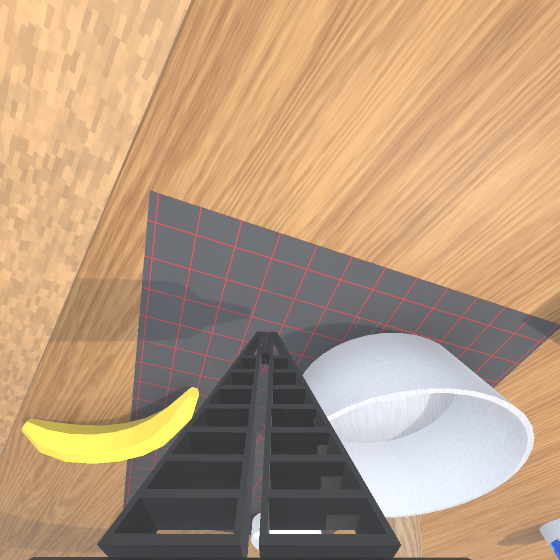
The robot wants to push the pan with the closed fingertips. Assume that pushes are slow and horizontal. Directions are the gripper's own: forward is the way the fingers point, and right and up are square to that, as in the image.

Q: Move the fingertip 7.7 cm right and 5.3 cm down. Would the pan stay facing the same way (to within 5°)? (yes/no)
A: no
